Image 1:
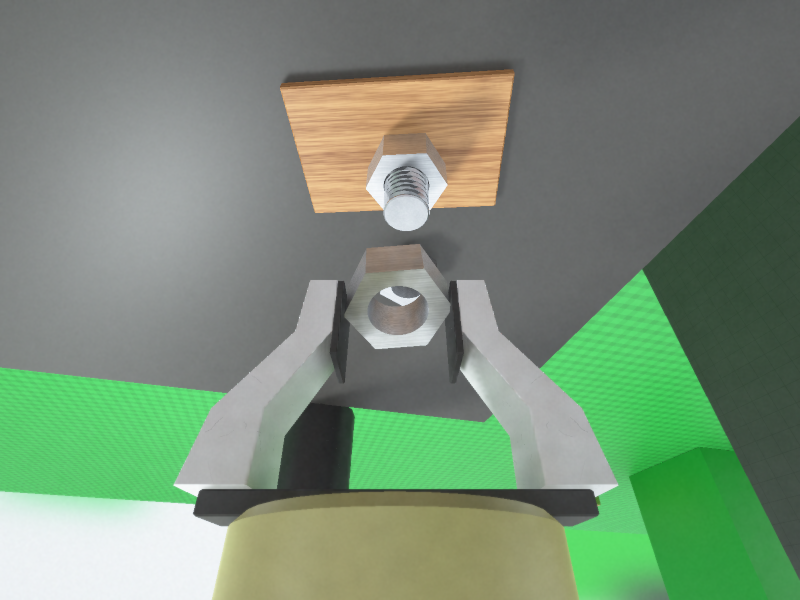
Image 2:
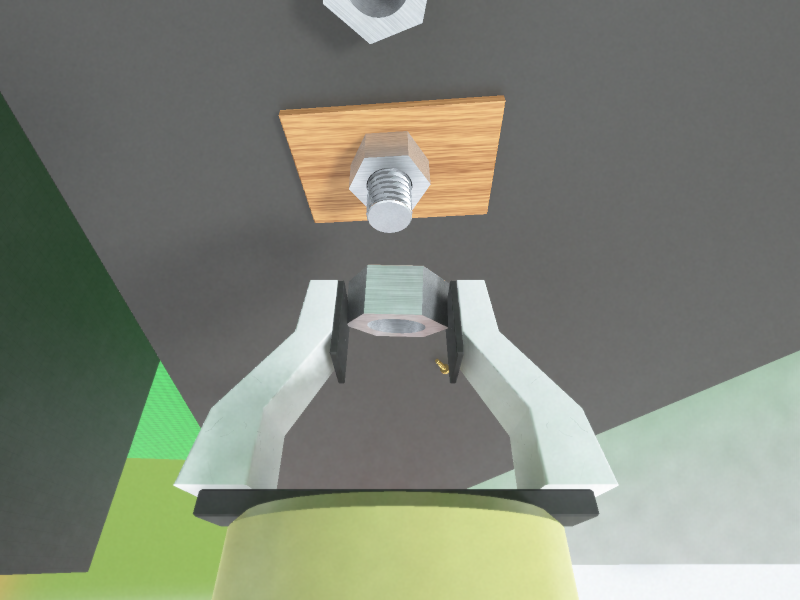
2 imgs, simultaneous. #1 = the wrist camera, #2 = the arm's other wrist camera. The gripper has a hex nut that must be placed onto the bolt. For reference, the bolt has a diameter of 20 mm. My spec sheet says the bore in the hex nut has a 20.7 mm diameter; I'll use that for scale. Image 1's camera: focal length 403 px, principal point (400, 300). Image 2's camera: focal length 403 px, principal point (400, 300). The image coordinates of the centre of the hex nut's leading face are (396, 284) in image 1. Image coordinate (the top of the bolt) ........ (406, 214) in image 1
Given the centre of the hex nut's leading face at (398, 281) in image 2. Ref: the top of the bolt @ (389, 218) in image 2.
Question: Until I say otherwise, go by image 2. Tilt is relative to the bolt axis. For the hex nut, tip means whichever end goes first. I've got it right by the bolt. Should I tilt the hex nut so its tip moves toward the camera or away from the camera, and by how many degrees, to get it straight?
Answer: Tip away from the camera, 15°
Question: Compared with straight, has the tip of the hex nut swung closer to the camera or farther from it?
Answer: closer
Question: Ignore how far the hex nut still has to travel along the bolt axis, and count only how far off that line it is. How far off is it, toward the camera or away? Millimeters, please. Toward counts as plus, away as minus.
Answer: +3.7 mm
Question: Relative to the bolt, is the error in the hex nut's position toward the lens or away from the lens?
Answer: Toward the lens
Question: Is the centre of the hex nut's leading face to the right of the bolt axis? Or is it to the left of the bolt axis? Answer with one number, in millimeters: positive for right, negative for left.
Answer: 3.5
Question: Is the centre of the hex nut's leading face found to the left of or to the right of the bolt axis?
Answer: Right
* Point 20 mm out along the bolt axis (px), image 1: (406, 247)
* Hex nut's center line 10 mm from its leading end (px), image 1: (397, 299)
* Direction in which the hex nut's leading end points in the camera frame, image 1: [-0.04, -0.58, 0.82]
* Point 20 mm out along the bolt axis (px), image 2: (389, 254)
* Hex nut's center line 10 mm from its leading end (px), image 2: (397, 307)
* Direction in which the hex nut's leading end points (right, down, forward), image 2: [0.04, -0.95, 0.30]
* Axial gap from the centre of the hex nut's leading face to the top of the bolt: 35.8 mm
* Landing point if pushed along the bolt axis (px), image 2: (397, 211)
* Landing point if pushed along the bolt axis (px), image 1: (397, 221)
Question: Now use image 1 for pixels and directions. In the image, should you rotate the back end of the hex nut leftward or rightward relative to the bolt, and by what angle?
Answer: Leftward, 3°
